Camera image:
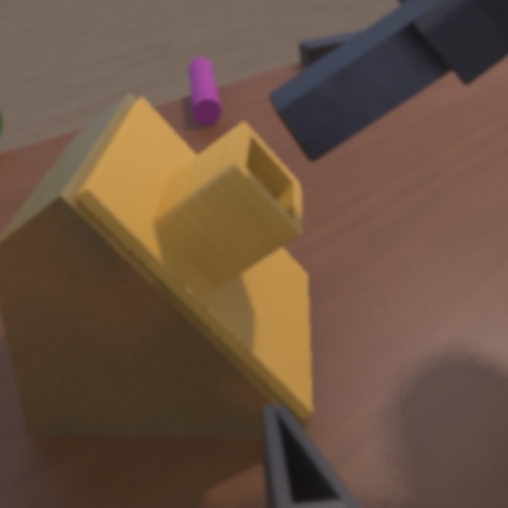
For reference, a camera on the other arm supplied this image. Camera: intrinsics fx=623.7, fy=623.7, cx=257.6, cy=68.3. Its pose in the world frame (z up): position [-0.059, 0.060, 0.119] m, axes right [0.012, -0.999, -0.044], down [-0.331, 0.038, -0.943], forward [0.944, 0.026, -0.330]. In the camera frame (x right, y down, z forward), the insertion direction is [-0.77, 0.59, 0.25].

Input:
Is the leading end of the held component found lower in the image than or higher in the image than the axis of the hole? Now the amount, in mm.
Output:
Higher, 6.4 mm

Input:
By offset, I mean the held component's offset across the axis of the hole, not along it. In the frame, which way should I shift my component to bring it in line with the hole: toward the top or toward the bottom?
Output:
bottom

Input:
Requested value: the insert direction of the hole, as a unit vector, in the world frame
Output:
[0.03, 0.80, -0.60]

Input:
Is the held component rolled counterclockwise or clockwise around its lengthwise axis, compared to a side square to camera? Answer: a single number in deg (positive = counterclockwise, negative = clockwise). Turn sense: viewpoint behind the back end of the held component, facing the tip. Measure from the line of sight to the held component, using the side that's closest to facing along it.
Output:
20

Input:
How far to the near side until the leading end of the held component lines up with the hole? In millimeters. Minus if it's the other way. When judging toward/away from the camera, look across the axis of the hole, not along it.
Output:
-2.4

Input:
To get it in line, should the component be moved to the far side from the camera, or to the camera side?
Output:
To the far side from the camera, 2.4 mm.

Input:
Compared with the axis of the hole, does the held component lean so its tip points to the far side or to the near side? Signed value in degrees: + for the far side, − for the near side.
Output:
-13

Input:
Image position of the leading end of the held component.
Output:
(288, 128)

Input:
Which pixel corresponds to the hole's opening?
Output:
(271, 174)

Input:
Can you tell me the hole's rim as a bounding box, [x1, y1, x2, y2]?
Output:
[245, 134, 293, 219]

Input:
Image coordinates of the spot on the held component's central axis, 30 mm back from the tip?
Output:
(398, 55)

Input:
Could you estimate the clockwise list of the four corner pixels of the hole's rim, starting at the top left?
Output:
(250, 134), (293, 181), (293, 219), (245, 167)

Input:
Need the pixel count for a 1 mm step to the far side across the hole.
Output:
1.4

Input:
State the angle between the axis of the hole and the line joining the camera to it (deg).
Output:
71°

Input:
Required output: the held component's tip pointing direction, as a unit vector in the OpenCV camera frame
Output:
[-0.83, 0.56, 0.04]

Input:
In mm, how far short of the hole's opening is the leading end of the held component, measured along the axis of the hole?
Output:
10.6 mm

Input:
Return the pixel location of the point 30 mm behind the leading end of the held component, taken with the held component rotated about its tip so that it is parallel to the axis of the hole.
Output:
(396, 50)

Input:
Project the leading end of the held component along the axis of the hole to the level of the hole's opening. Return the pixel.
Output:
(252, 154)

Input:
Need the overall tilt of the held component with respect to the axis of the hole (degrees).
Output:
13°
